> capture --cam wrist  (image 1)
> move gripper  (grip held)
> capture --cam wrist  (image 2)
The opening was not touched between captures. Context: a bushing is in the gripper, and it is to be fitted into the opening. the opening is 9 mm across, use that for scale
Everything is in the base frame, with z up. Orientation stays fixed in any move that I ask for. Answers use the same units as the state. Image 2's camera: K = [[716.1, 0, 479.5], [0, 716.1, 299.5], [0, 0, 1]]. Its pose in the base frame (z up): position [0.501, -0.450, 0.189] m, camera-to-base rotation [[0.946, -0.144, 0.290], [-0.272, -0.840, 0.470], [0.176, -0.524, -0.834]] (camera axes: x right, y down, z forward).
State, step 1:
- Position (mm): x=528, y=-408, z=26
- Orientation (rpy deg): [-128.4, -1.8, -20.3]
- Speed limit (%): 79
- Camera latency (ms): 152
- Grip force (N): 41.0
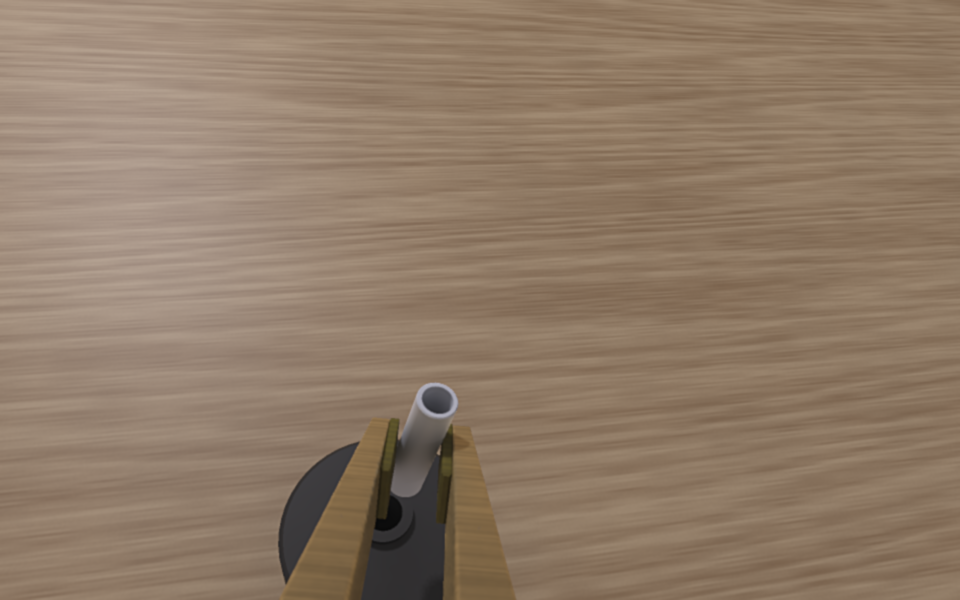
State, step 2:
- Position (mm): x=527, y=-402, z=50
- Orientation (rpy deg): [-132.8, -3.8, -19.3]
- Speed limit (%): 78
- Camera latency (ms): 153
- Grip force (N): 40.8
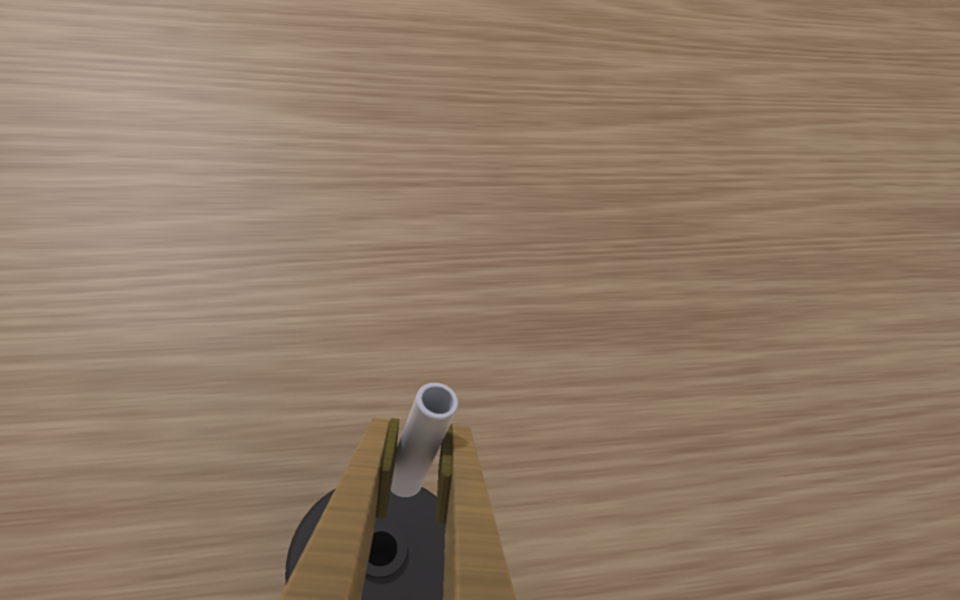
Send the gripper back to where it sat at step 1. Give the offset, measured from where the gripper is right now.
x=1, y=-6, z=-24
